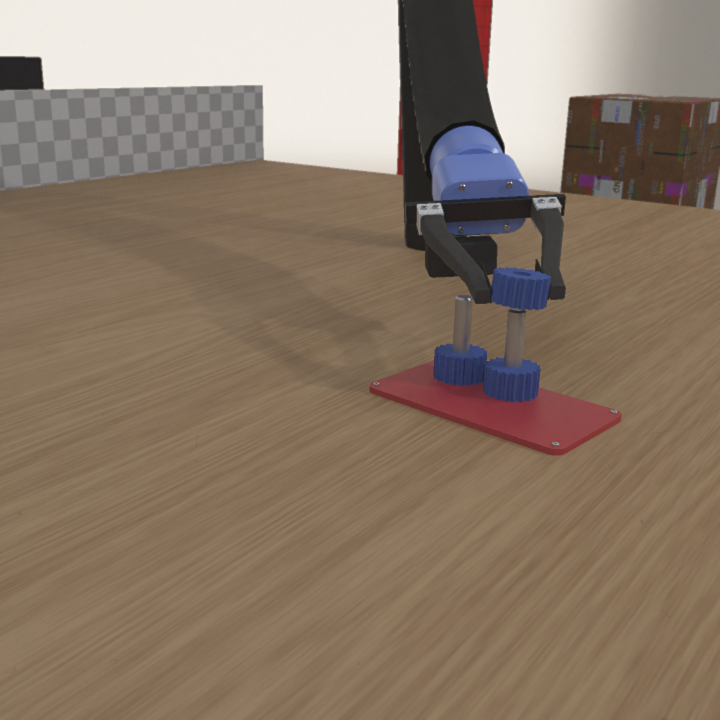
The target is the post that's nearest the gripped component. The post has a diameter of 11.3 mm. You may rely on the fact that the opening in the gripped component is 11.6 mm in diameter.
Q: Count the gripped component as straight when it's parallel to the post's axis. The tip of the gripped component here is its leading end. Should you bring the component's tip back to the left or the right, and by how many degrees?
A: The right, 4°

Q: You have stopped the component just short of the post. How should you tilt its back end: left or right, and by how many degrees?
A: Left, 4°

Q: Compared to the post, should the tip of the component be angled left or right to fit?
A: Right.

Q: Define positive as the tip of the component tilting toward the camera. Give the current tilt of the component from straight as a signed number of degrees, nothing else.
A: 2

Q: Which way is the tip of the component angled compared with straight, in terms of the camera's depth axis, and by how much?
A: Toward the camera, 2°
